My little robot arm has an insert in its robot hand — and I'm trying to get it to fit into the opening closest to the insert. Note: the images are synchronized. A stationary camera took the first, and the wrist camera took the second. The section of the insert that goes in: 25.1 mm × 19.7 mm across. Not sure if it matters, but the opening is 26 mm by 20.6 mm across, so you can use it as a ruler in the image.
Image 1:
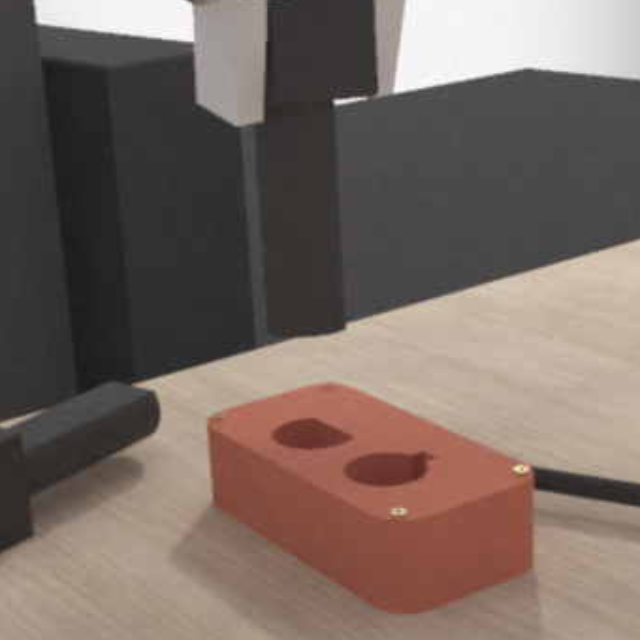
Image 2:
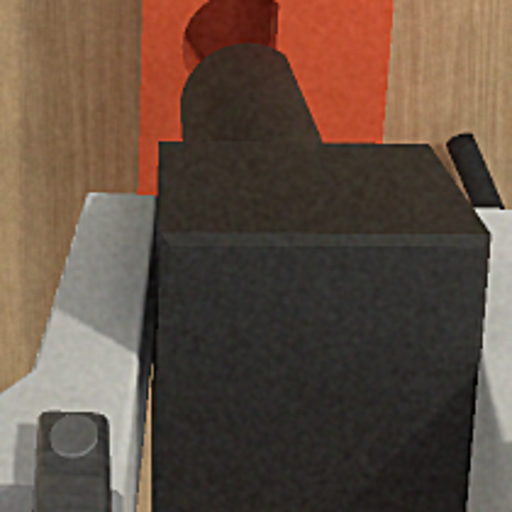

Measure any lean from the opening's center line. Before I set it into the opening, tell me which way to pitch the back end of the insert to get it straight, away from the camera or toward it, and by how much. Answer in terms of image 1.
Toward the camera by 5.4°
